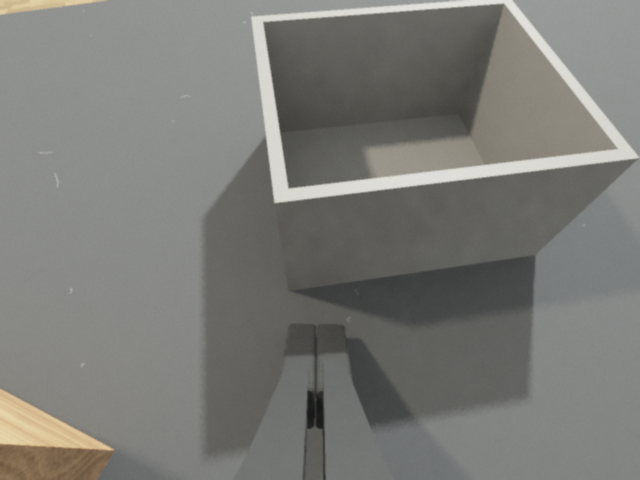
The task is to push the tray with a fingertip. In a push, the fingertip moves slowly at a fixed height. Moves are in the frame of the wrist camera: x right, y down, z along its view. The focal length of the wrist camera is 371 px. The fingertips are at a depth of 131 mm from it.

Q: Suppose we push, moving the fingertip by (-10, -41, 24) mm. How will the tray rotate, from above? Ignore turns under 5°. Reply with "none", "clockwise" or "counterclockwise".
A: clockwise

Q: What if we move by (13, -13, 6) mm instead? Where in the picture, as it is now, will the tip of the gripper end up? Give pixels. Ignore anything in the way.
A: (350, 299)

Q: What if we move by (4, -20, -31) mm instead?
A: (330, 295)

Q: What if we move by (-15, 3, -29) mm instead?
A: (262, 379)
